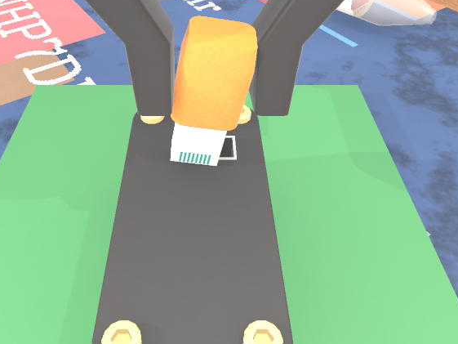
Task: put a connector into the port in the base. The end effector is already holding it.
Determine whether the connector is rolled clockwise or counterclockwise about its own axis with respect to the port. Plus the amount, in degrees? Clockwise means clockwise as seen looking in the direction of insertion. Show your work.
Across its tip, its midline runs from (170, 151) to (216, 156)
Matched to the port, that would run from (170, 151) to (216, 156)
So it's rolled about 0°
So: 0°

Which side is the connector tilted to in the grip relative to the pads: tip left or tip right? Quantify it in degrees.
left, 10°

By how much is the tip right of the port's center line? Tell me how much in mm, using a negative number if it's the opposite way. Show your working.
Tip at (193, 153), port at (209, 147)
Gap along the axis ≈ 1.3 mm
Pushed straight in, it lands at (193, 157)
Its miss has a component of 15.7 px left
Scale that way ≈ 3.88 px/mm
Offset = 15.7 / 3.88 = 4.0 mm
So: -4.0

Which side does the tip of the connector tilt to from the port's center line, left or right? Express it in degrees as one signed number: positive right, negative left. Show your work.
Tip at (193, 153)
30 mm back along its center line: (216, 61)
If it were straight, that would be at (192, 53)
The difference has a component of 23.7 px right
At about 4.65 px/mm, that's 23.7 / 4.65 = 5.1 mm
Its back end leans asin(5.1 / 30) = 10° that way, so its tip points left
So: -10

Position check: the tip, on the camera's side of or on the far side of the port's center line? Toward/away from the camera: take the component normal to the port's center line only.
camera's side

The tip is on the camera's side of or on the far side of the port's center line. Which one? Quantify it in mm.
camera's side, 3.7 mm

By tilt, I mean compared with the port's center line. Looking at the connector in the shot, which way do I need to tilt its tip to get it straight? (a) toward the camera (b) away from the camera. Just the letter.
a

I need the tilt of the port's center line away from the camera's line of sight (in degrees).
46°

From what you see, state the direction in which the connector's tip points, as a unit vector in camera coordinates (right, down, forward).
[-0.17, 0.77, 0.62]

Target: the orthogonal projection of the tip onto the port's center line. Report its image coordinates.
(209, 143)
